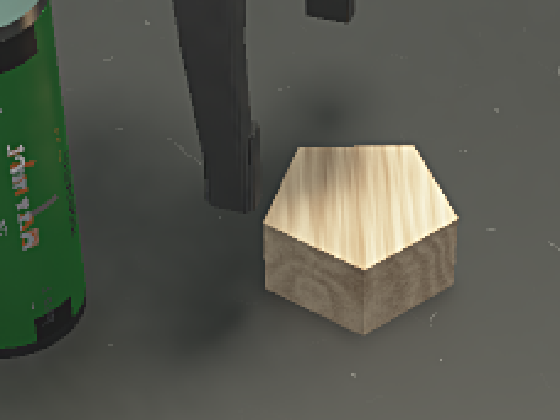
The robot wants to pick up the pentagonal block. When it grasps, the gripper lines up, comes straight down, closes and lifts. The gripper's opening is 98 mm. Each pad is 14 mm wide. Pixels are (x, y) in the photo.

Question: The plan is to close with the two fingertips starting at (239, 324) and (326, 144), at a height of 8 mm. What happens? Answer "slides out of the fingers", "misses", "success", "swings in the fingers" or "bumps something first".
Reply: success
